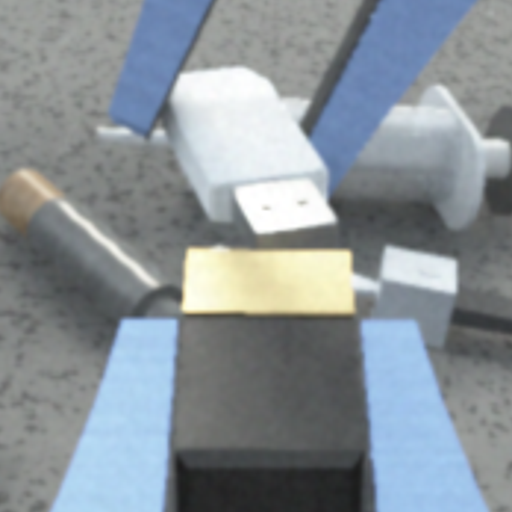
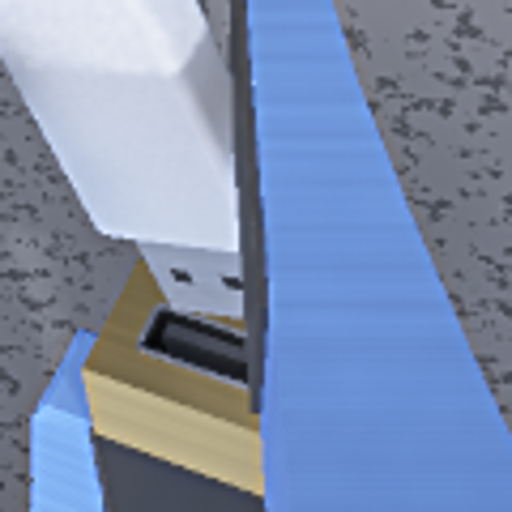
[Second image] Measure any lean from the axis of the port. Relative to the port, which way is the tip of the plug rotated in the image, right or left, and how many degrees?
Right, 15 degrees
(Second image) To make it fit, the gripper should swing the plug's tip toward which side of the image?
Left
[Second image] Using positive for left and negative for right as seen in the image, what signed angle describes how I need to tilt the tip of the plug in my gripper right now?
15°
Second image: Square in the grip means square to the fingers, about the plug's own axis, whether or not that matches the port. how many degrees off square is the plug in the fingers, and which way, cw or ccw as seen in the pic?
26° cw
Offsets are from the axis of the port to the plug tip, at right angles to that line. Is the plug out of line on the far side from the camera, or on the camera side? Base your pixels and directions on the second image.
On the camera side, 2.2 mm.
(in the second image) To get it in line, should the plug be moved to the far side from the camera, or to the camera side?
To the far side from the camera, 2.2 mm.
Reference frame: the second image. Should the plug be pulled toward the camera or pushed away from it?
pushed
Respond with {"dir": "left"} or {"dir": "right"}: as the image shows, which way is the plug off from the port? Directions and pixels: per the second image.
{"dir": "right"}
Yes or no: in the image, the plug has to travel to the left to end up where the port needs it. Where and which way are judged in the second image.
Yes
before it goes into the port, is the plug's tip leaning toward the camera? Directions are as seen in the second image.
yes
